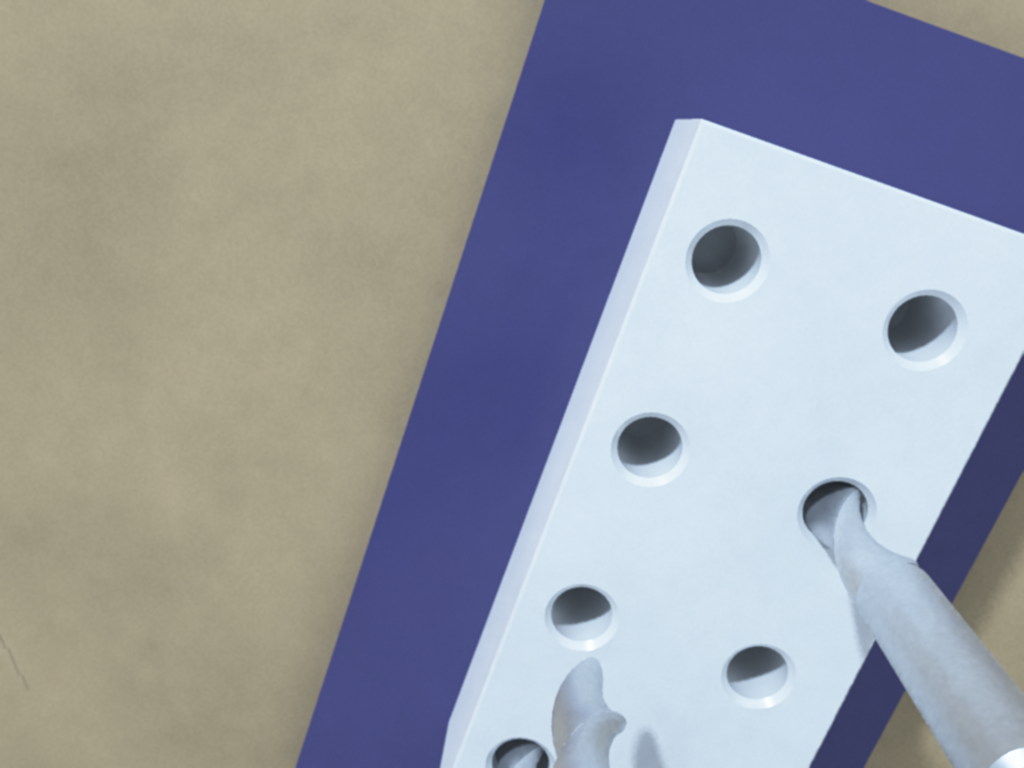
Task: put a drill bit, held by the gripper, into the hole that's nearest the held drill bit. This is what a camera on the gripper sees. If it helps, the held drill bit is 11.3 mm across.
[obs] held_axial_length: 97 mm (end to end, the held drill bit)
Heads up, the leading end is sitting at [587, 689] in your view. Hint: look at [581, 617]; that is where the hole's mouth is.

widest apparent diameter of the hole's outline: 62 px
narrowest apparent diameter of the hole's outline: 55 px
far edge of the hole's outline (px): [582, 645]
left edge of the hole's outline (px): [550, 618]
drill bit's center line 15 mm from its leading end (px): [588, 721]
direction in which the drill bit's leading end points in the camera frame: [0.07, 0.01, 1.00]
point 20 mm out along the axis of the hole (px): [584, 679]
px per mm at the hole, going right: 5.3
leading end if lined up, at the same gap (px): [584, 682]
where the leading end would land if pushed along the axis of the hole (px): [584, 623]

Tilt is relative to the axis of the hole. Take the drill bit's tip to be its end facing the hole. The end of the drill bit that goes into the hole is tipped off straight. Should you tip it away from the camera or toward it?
toward

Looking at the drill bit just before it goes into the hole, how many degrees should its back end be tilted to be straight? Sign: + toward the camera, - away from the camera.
-16°

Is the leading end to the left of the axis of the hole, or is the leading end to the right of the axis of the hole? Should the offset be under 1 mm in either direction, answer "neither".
neither

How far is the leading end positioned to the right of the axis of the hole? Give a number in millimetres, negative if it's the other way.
0.5

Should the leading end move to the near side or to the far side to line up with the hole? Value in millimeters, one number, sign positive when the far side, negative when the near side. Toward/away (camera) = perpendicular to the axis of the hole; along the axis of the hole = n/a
-1.3

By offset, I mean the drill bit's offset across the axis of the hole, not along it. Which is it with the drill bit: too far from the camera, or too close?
Too far from the camera, 1.3 mm.
